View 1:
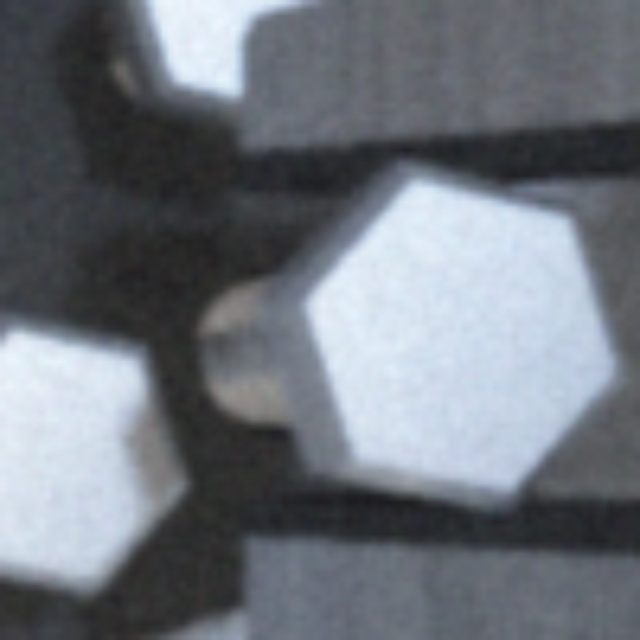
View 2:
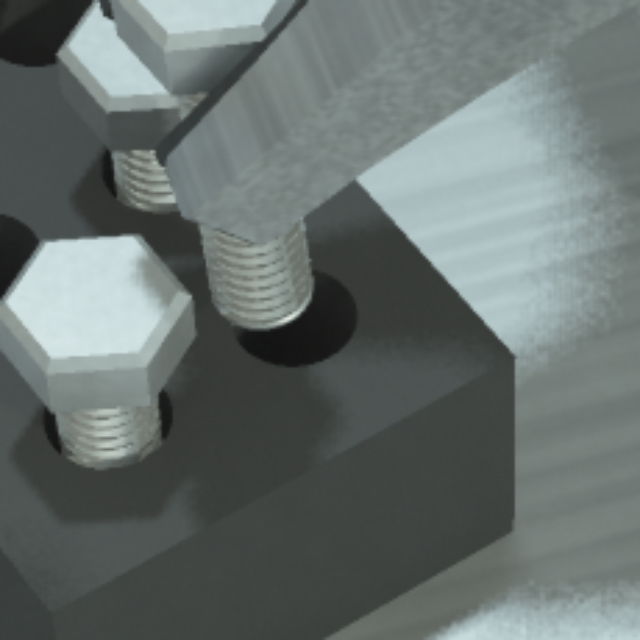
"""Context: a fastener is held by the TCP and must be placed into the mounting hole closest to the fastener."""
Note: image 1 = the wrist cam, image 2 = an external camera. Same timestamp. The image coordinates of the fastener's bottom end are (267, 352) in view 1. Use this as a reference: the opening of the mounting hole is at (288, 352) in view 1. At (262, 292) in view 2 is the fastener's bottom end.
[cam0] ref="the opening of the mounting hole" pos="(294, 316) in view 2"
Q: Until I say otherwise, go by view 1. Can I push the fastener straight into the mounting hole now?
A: No. Tilt the fastener's tail end 3.1 degrees away from the camera, pivoting on its tip. Shift the fastener 2 mm away from the camera. Then slide it straight in.
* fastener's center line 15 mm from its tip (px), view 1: (362, 344)
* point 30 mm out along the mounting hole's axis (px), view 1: (578, 344)
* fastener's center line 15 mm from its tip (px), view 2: (234, 116)
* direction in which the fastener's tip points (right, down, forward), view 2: [0.06, 0.55, 0.83]
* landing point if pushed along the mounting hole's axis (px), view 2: (265, 324)
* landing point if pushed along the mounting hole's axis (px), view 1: (249, 352)
